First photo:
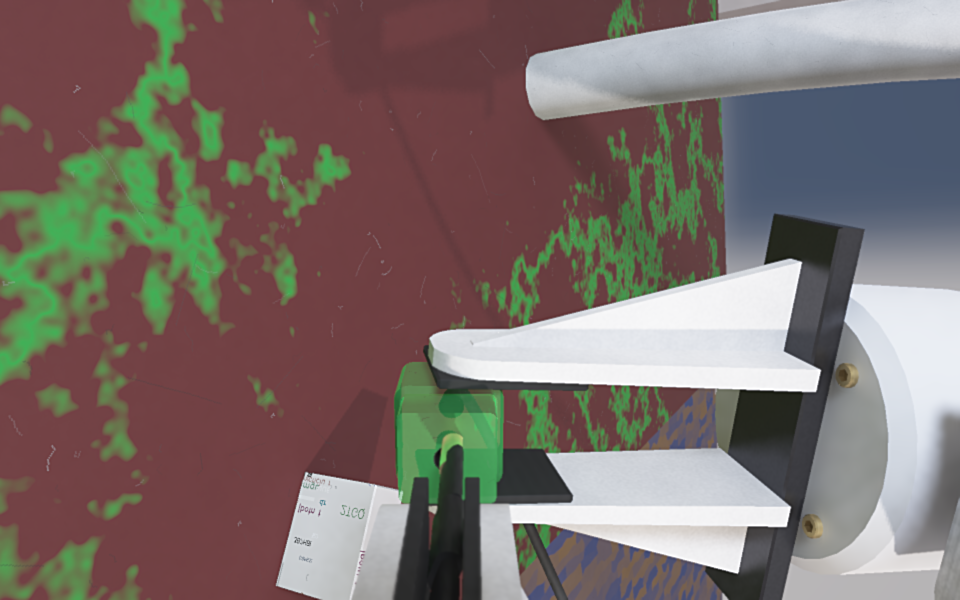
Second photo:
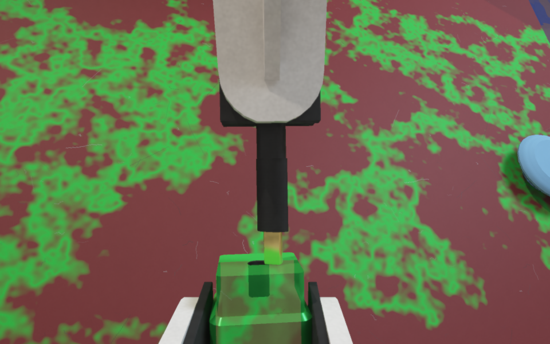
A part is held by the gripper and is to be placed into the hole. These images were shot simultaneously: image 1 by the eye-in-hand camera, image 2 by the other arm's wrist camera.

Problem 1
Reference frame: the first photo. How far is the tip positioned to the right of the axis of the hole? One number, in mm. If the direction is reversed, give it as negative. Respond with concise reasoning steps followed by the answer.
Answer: Tip at (453, 443), hole at (447, 459)
Gap along the axis ≈ 0.2 mm
Pushed straight in, it lands at (453, 442)
Its miss has a component of 5.0 px right
Scale that way ≈ 5.56 px/mm
Offset = 5.0 / 5.56 = 0.9 mm
Answer: 0.9
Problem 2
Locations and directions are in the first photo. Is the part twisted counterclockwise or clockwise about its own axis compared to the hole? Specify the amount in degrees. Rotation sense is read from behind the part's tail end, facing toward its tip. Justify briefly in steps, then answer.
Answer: Across its tip, its midline runs from (444, 440) to (461, 446)
Matched to the hole, that would run from (444, 443) to (462, 443)
So it's rolled about 20° clockwise
Answer: 20° clockwise
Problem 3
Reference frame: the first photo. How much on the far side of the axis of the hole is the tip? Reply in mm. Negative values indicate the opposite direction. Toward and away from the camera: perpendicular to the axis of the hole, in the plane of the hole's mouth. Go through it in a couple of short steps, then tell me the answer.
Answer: The first photo: tip at (453, 443), hole at (447, 459)
The second photo: tip at (273, 263), hole at (258, 263)
Let g be the gap along the axis, d the offset away from the first photo's camera, and s the offset to the right in the first photo
s ≈ 0.9 mm
In the first photo it looks -2.8 mm out along the axis: 0.46 g + 0.89 d - 0.01 s = -2.8
In the second photo it looks -0.1 mm out along the axis: 0.97 g + 0.01 d - 0.26 s = -0.1
Solving: g = 0.2 mm, d = -3.2 mm
Answer: -3.2
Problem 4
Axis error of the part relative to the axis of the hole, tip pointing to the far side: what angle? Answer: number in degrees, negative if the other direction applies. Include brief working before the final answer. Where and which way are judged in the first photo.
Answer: If it were straight, the part would be seen about 26° from end-on
It's seen about 26° from end-on
Its tail end leans 26 - 26 = 0°
Answer: 0
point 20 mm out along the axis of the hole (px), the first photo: (442, 520)
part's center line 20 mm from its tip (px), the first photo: (449, 502)
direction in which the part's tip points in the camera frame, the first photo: [-0.01, -0.25, 0.97]
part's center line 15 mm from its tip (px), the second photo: (272, 195)
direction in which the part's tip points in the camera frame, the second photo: [0.02, 1.00, 0.03]
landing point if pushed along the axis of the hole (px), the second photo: (273, 263)
